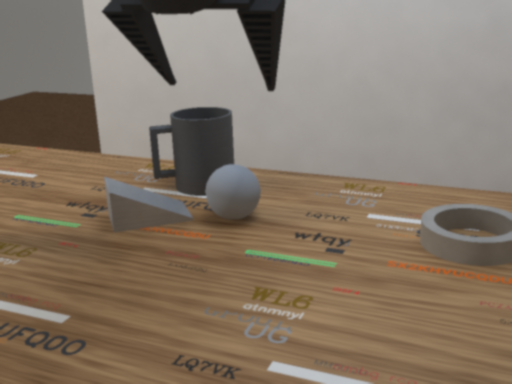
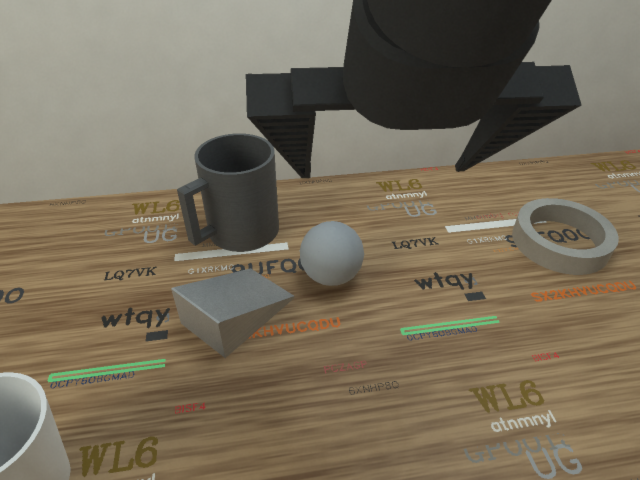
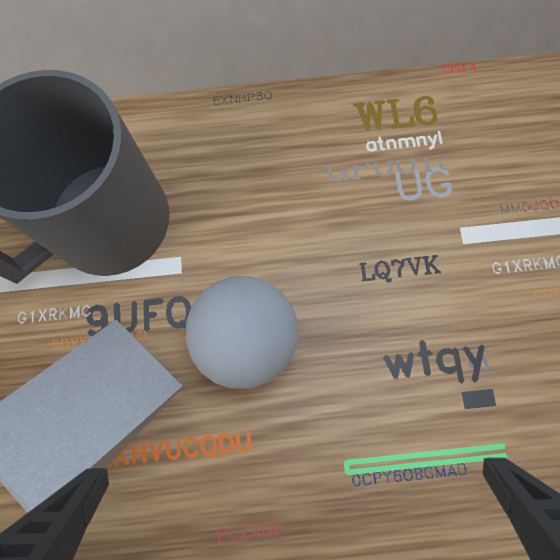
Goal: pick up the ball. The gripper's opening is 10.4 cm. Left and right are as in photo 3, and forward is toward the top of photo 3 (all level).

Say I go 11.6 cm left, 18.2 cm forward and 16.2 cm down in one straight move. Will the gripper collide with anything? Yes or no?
Yes
